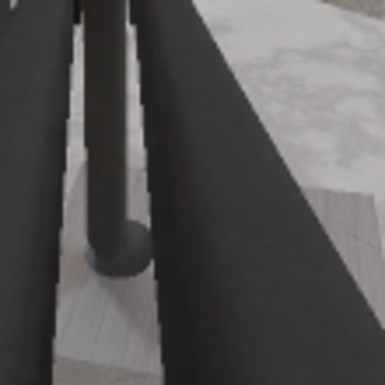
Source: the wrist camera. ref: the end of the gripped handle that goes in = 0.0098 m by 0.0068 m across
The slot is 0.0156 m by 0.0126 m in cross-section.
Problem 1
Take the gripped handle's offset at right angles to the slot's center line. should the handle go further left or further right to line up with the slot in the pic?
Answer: further right

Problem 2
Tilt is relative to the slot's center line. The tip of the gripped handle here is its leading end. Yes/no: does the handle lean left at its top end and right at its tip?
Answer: no

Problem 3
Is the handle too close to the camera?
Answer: Yes.

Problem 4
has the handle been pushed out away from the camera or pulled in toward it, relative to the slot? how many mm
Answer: pulled in toward the camera, 2.2 mm

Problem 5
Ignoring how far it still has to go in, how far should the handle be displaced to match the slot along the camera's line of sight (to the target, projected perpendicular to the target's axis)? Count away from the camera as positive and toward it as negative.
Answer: +2.2 mm
